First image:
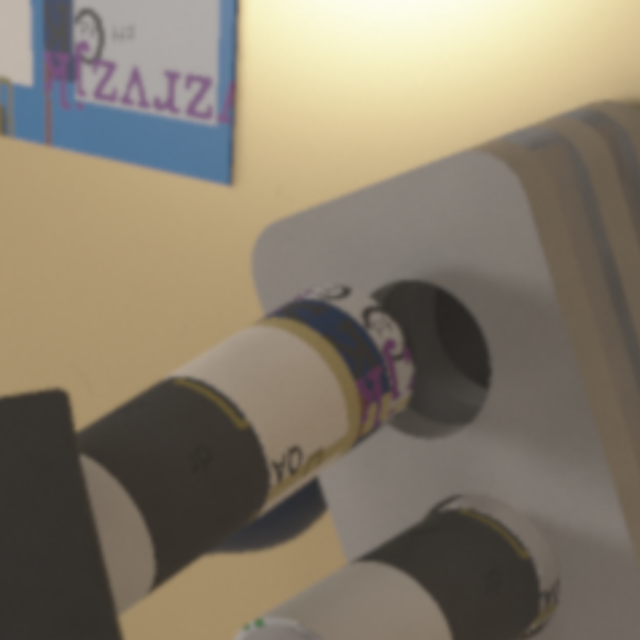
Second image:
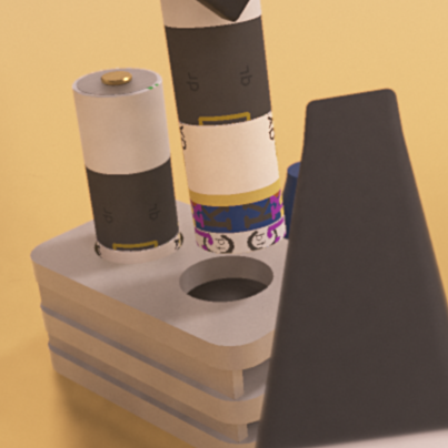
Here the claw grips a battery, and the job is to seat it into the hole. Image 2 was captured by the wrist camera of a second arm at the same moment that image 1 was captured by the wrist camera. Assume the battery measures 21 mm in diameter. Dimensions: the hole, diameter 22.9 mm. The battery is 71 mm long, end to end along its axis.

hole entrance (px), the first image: (417, 360)
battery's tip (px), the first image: (347, 356)
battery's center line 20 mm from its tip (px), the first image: (252, 419)
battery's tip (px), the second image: (241, 238)
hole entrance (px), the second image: (226, 277)
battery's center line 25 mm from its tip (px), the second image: (227, 134)
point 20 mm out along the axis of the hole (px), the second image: (219, 202)
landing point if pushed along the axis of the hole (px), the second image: (244, 280)
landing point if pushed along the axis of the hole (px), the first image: (397, 333)
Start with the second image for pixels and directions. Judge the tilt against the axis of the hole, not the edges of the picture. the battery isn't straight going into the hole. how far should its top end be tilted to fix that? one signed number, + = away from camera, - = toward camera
-7°
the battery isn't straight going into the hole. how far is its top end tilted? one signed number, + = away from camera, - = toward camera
+7°
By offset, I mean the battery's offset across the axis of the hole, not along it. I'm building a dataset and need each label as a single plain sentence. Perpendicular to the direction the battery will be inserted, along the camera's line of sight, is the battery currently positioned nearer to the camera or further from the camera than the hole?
It is positioned nearer to the camera.
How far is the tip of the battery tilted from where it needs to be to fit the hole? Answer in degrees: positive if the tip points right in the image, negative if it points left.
+3°
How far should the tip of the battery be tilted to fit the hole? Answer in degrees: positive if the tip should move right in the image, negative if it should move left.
-3°
